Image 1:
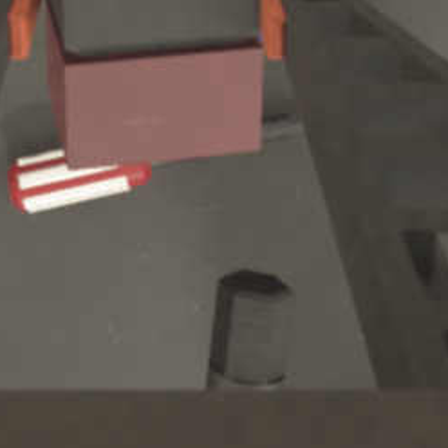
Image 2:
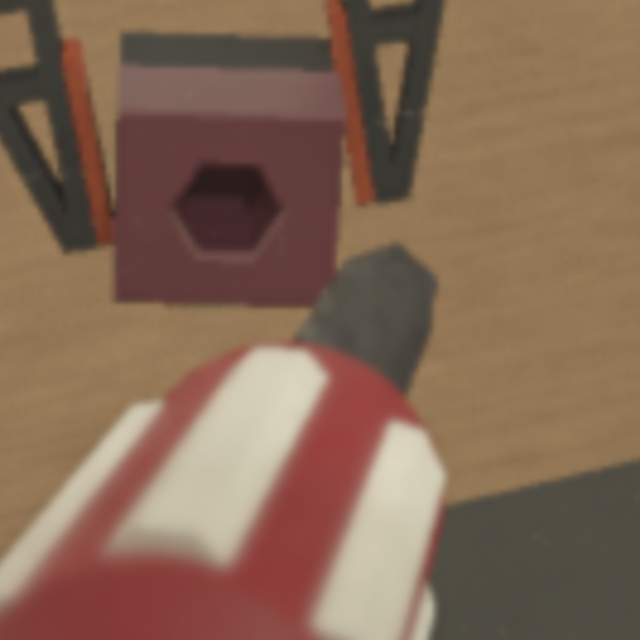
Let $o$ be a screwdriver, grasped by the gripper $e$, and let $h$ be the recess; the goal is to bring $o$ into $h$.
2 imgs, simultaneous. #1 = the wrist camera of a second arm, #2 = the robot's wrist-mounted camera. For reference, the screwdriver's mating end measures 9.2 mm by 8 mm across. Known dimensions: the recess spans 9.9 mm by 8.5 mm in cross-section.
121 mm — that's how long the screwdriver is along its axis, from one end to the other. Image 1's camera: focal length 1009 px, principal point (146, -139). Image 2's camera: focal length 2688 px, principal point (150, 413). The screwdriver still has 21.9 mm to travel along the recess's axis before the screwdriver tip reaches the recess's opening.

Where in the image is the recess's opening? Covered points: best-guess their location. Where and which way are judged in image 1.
(147, 119)
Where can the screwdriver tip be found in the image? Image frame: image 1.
(256, 282)
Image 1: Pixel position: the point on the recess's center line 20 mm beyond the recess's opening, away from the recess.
(147, 272)
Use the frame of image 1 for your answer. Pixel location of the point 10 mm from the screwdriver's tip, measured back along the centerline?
(247, 366)
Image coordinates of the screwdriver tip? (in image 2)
(387, 293)
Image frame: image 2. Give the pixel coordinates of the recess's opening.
(227, 212)
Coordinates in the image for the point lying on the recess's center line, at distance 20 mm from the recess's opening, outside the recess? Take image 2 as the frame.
(232, 302)
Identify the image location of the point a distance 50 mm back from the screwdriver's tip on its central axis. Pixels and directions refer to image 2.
(322, 423)
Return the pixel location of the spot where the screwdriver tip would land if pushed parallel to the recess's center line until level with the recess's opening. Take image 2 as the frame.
(369, 196)
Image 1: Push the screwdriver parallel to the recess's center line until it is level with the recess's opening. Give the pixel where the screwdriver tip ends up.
(261, 116)
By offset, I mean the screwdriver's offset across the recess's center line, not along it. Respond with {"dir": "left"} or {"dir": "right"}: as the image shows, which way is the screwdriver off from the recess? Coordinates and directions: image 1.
{"dir": "right"}
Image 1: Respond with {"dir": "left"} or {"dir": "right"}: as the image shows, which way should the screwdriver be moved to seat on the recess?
{"dir": "left"}
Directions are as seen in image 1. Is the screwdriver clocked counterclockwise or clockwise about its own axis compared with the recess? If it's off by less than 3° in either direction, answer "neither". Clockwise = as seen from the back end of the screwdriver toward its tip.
Counterclockwise
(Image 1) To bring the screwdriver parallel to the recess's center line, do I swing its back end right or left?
Right
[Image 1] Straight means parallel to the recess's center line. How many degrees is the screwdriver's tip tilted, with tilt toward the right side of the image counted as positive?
6°
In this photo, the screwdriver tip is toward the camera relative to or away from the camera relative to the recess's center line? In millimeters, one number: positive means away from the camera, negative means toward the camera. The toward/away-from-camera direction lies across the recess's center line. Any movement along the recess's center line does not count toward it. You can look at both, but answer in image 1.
+1
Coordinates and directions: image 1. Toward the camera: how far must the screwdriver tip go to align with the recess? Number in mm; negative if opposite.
+1
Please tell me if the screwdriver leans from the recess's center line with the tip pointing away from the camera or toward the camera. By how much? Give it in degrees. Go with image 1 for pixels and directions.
Away, 16°
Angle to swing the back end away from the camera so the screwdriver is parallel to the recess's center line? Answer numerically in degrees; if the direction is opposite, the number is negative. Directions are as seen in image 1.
+16
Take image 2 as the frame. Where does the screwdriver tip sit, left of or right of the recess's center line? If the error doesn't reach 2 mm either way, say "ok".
Right
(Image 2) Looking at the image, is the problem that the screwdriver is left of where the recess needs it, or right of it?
It's right of it.
